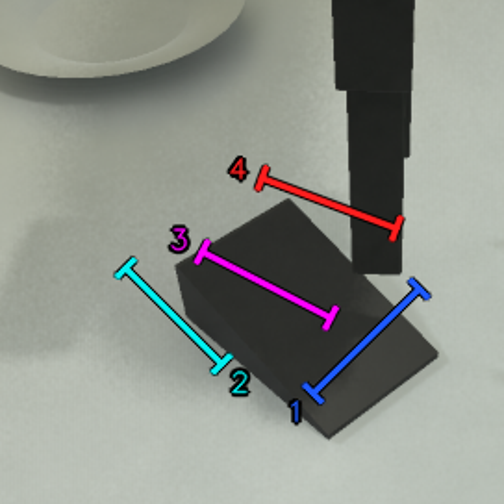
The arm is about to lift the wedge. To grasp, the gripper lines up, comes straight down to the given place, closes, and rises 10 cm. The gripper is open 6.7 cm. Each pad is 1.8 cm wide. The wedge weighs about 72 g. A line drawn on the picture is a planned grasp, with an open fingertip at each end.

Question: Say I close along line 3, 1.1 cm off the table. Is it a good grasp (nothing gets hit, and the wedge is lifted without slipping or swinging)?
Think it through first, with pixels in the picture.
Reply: Open fingertips: [202, 251] and [330, 317]
Way in: a finger hits the wedge at [344, 301].
Answer: No
